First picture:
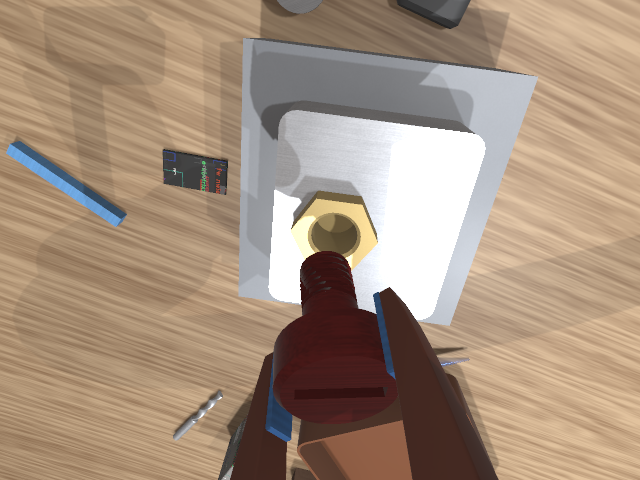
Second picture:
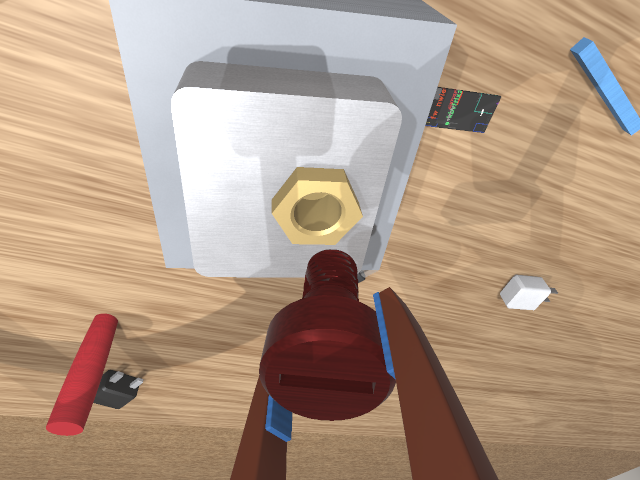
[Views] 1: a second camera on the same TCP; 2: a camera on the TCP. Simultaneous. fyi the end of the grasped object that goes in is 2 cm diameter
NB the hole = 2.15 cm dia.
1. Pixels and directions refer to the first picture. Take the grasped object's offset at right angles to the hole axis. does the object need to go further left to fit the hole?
no

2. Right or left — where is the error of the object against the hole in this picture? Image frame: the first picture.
Left

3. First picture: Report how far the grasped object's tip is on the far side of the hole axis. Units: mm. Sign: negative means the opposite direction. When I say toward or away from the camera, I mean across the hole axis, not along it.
-1.8

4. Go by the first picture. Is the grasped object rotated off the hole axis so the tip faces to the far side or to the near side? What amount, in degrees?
near side, 9°

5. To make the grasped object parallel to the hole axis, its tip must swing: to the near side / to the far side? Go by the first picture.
far side

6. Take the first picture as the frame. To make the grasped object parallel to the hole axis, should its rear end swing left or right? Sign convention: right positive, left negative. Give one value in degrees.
-9

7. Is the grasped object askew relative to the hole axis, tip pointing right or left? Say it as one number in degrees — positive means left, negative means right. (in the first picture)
9
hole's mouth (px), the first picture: (334,237)
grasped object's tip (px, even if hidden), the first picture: (324,269)
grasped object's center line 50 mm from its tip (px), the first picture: (340,386)
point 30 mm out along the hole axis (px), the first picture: (330,272)
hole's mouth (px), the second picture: (318,215)
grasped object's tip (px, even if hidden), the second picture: (331,268)
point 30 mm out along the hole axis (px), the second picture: (325,263)
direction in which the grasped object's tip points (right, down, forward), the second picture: [0.05, -0.54, 0.84]
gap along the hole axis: 31.3 mm
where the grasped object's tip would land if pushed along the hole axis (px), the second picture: (323,218)
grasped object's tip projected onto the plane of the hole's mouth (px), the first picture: (329,233)

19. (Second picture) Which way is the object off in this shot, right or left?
It's off to the right.

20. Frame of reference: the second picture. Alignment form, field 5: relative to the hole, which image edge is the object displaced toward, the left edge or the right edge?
Right edge
